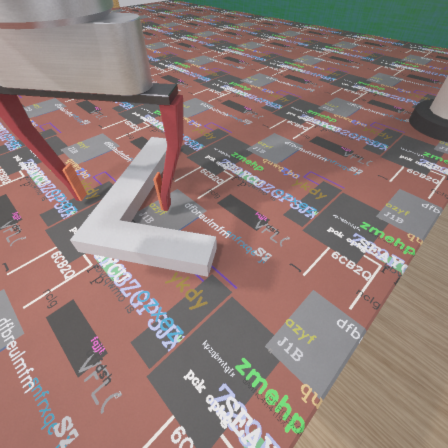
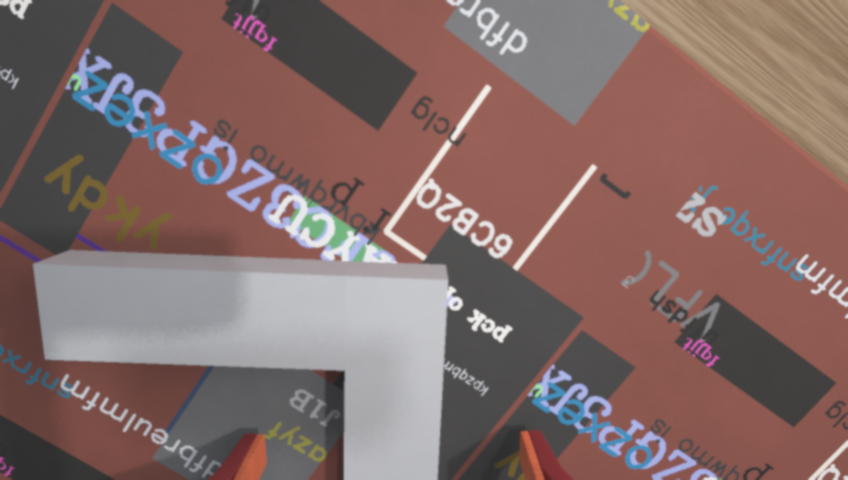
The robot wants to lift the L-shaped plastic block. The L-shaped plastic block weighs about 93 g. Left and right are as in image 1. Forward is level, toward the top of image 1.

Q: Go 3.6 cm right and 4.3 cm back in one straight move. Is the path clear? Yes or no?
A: No
